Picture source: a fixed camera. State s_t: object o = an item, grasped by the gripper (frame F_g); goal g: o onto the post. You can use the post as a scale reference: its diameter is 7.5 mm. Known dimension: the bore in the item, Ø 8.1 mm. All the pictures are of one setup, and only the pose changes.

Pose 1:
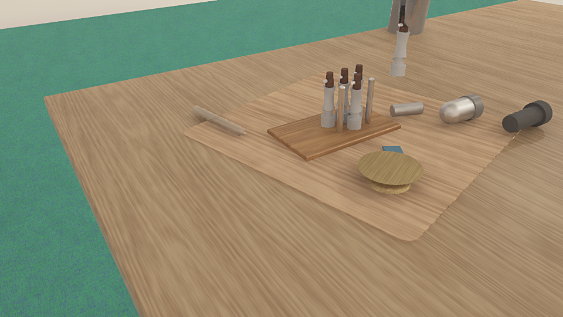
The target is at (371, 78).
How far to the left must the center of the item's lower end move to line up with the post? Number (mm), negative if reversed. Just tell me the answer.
28.0
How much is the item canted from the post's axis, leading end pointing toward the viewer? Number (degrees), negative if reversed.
6

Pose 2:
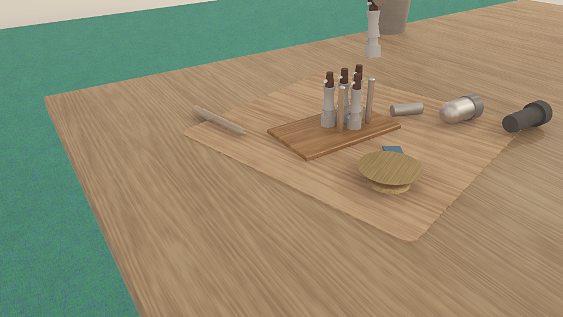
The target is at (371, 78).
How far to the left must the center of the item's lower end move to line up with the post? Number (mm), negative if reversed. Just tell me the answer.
-1.0
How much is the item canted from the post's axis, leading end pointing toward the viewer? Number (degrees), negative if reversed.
8

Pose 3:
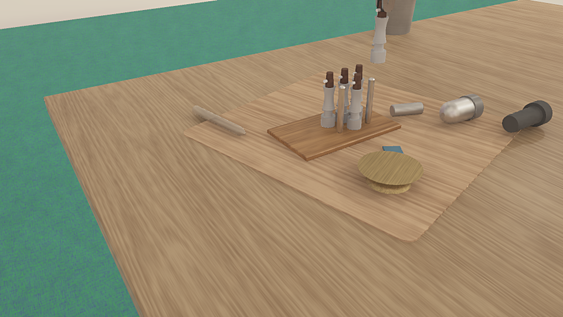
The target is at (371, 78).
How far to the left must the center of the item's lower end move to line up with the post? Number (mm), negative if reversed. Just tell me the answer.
4.7
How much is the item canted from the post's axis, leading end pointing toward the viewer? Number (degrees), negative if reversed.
0
